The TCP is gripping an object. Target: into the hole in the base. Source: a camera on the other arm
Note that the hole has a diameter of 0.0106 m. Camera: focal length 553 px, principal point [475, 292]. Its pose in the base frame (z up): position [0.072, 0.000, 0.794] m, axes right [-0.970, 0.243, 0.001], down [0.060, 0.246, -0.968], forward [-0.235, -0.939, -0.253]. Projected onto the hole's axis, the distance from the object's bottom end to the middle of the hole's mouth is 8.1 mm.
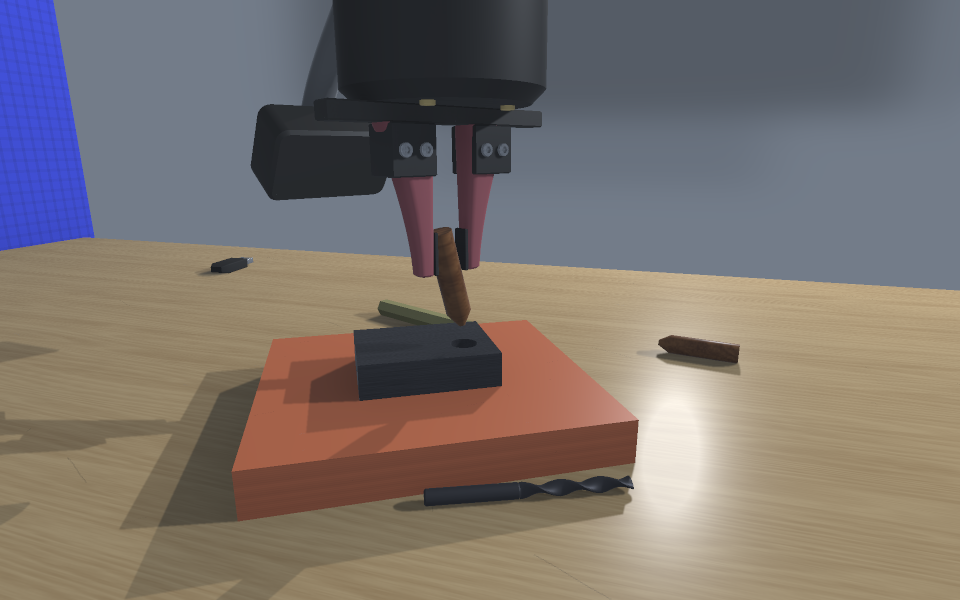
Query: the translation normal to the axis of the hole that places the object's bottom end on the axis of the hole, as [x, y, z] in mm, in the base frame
[-0.9, -0.9, 0.0]
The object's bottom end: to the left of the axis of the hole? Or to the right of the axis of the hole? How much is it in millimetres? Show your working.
Leading end at [461, 324], hole at [463, 343]
Gap along the axis ≈ 8.1 mm
Pushed straight in, it lands at [462, 344]
Its miss has a component of 1.9 px to the left
Scale that way ≈ 2.55 px/mm
Offset = 1.9 / 2.55 = 0.7 mm
Answer: 0.7 mm left
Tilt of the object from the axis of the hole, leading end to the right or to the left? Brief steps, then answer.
Leading end at [461, 324]
30 mm back along its center line: [444, 253]
If it were straight, that would be at [461, 248]
The difference has a component of 17.3 px to the left
At about 2.71 px/mm, that's 17.3 / 2.71 = 6.4 mm
Its back end leans asin(6.4 / 30) = 12° that way, so its leading end points to the right
Answer: right
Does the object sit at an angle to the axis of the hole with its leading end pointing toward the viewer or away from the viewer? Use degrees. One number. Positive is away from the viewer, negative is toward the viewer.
10
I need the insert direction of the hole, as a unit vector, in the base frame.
[0.00, 0.00, -1.00]
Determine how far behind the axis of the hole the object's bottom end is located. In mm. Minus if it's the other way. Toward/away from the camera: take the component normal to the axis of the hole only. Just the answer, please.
-1.0
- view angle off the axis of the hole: 70°
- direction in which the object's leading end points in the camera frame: [0.21, 0.89, 0.41]
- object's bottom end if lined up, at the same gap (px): [463, 323]
